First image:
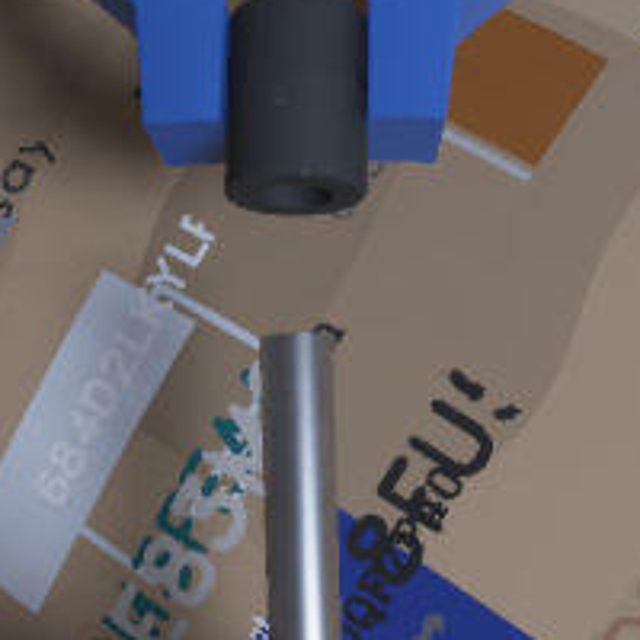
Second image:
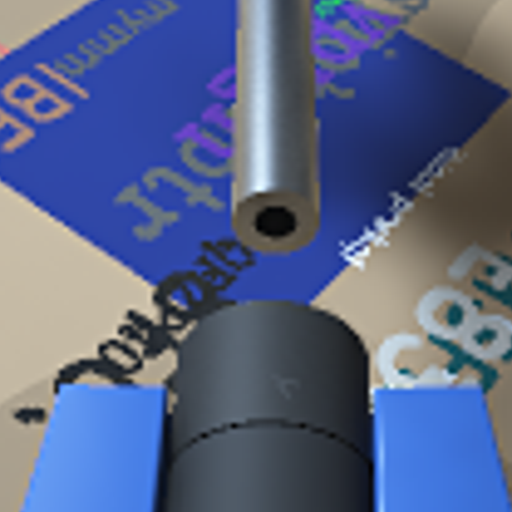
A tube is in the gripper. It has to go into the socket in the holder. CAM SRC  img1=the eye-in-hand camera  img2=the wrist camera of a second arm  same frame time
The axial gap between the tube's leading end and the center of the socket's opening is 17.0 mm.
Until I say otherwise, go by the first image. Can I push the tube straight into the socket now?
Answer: Yes. It's lined up and straight, so guide it straight in.

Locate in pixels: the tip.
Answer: (296,337)

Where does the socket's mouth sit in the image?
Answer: (296,196)

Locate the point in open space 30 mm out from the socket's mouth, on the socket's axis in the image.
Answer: (295,451)

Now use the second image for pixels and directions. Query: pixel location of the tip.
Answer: (275,222)

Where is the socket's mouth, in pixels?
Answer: (273,361)

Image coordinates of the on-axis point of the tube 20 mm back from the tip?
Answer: (275,92)

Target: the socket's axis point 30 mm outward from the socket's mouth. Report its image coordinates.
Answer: (278,131)

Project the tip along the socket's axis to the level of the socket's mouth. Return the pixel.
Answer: (272,361)

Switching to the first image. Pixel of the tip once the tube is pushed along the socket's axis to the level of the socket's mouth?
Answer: (296,196)
